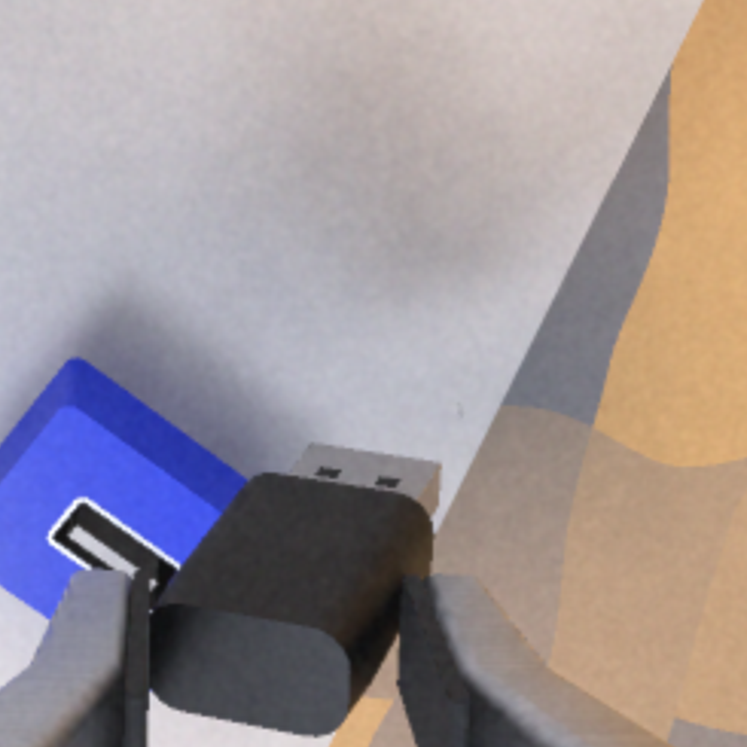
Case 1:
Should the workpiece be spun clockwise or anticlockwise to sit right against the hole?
clockwise

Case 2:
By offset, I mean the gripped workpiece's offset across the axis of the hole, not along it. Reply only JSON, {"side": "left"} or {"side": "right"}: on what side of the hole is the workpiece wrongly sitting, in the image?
{"side": "right"}

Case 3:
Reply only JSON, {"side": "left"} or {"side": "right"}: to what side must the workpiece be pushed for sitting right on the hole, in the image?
{"side": "left"}

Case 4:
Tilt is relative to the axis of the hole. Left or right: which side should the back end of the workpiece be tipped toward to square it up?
Right

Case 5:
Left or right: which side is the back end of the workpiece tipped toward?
Left

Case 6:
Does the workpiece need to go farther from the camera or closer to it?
Farther from the camera, by 10.3 mm.

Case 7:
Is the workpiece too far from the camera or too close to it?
Too close to the camera, by 10.3 mm.

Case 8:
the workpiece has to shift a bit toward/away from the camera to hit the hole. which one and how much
away, 10.3 mm

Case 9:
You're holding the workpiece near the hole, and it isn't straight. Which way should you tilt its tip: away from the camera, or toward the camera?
away
